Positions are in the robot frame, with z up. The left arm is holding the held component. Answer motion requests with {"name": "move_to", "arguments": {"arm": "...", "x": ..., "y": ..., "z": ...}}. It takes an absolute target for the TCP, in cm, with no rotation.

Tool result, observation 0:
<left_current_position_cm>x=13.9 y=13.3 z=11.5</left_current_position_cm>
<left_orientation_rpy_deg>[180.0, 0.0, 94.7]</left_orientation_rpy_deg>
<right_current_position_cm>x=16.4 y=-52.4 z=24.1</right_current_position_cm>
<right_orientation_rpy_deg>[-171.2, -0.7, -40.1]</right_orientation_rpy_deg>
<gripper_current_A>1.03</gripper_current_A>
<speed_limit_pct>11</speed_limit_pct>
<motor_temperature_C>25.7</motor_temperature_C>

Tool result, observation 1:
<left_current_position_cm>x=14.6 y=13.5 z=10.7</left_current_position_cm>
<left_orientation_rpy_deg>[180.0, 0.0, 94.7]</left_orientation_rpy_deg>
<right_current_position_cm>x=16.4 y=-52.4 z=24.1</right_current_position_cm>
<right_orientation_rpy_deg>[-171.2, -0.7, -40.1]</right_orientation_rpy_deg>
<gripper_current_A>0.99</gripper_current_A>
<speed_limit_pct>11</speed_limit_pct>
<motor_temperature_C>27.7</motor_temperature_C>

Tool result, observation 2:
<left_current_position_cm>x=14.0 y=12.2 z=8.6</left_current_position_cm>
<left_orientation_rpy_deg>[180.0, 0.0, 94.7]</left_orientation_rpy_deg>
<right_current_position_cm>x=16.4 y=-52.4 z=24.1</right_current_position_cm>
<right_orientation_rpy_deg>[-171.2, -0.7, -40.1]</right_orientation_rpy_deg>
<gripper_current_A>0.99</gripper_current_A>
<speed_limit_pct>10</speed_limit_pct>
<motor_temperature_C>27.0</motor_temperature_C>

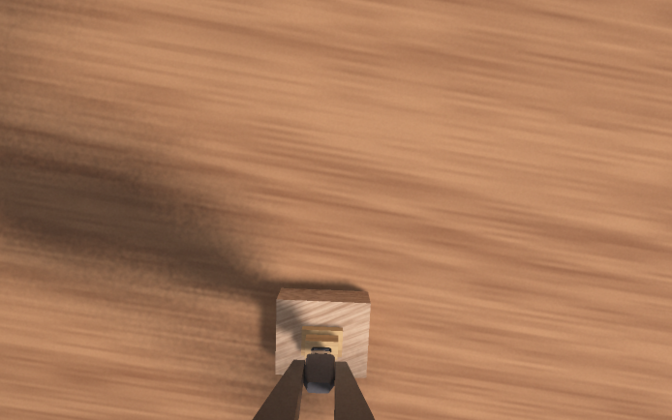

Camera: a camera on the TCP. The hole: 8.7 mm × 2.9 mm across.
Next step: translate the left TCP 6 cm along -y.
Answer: {"name": "move_to", "arguments": {"arm": "left", "x": 14.0, "y": 6.2, "z": 8.6}}
